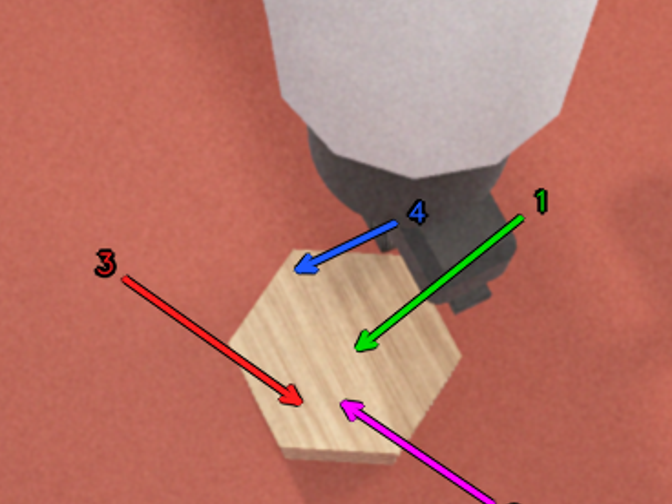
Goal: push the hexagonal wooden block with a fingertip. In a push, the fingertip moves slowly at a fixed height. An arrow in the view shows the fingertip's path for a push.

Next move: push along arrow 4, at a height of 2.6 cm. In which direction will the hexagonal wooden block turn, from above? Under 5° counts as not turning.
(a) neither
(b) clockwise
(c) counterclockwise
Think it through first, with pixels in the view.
The push goes from (394, 223) to (298, 269).
In the view, it goes mostly left.
The center of mass is at (344, 360).
The push's line passes above the center of mass.
Pushing left, above the center of mass, turns it counterclockwise.
Answer: c
